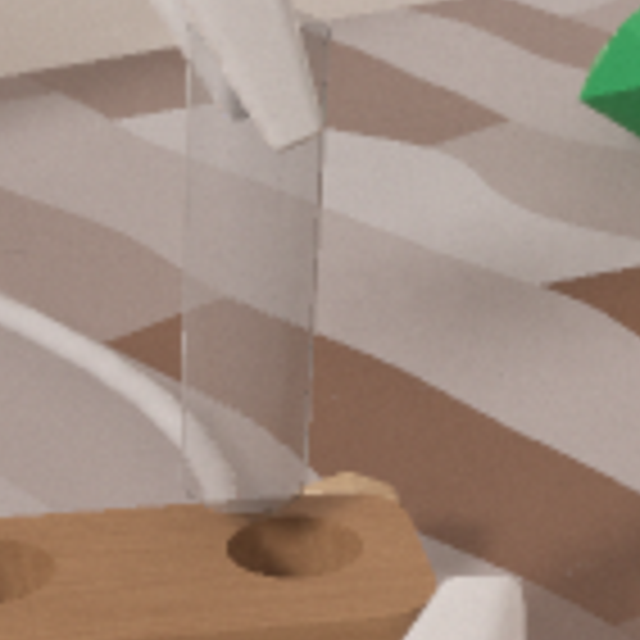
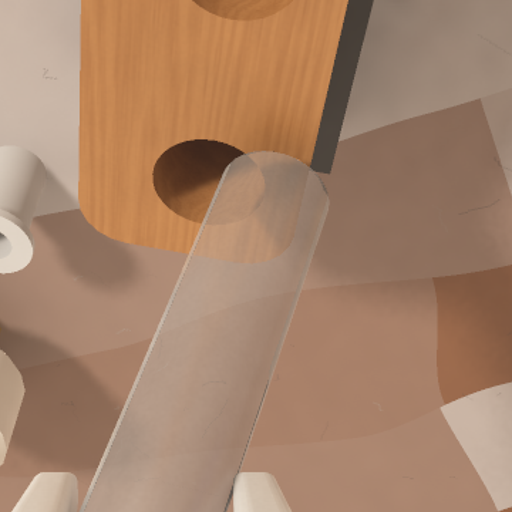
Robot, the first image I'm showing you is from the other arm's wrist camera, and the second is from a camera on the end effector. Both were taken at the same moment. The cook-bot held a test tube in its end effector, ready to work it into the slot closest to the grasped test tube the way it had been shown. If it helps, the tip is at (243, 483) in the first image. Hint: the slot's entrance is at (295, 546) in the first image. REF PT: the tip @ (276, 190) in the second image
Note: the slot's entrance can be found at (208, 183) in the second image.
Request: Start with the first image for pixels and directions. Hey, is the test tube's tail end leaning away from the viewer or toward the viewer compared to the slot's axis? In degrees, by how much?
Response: toward, 8°
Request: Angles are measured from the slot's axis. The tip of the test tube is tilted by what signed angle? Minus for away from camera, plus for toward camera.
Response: -8°
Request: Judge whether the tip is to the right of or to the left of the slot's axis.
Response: left
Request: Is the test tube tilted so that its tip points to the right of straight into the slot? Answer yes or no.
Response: no
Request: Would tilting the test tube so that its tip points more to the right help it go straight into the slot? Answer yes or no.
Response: yes
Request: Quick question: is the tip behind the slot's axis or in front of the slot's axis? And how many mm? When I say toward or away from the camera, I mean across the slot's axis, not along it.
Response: behind, 10.4 mm
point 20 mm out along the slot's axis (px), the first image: (295, 420)
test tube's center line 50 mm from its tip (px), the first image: (254, 178)
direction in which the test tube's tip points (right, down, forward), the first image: [-0.15, 0.84, 0.52]
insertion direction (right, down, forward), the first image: [-0.09, 0.91, 0.41]
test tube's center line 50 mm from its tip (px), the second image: (183, 434)
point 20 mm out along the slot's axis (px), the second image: (190, 270)
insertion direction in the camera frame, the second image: [0.14, -0.79, 0.60]
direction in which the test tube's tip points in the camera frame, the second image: [0.29, -0.76, 0.58]
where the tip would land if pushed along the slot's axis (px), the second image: (279, 170)
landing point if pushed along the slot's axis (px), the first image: (243, 514)
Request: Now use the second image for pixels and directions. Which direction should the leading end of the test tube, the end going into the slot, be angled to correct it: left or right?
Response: left
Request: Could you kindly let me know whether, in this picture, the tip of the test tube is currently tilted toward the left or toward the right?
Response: The tip is tilted toward the right.
